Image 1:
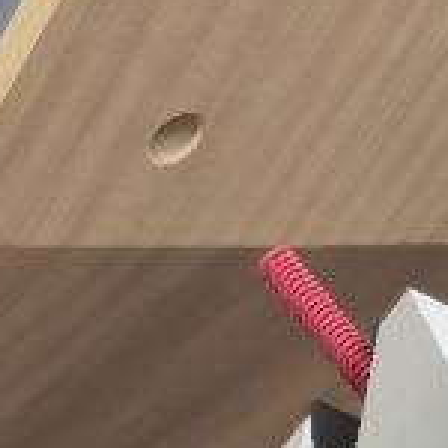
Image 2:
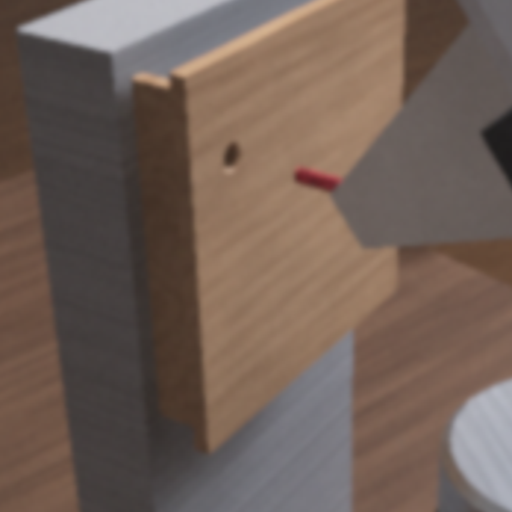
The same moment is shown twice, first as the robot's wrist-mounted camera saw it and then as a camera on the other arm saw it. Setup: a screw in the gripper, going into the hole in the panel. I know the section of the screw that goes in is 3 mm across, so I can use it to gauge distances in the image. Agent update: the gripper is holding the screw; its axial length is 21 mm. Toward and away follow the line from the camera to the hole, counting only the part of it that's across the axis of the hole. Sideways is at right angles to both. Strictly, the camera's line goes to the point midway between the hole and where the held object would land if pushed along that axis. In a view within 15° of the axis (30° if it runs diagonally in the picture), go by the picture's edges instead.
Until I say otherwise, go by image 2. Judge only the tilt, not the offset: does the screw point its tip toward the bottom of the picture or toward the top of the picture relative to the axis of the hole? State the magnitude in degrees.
0°
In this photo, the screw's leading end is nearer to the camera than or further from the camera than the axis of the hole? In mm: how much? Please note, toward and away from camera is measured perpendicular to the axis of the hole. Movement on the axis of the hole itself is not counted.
0 mm
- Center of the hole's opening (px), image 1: (176, 139)
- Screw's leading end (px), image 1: (273, 259)
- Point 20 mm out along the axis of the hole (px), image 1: (324, 320)
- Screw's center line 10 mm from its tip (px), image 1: (353, 357)
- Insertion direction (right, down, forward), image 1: [-0.54, -0.57, 0.62]
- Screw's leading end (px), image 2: (297, 175)
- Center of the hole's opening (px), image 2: (231, 157)
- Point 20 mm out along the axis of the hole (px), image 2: (330, 183)
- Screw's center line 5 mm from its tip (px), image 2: (323, 181)
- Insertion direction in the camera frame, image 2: [-0.87, -0.28, 0.40]
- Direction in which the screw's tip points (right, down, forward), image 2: [-0.87, -0.28, 0.41]
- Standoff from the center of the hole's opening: 14 mm
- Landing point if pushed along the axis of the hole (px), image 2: (231, 157)
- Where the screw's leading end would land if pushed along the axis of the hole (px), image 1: (176, 139)
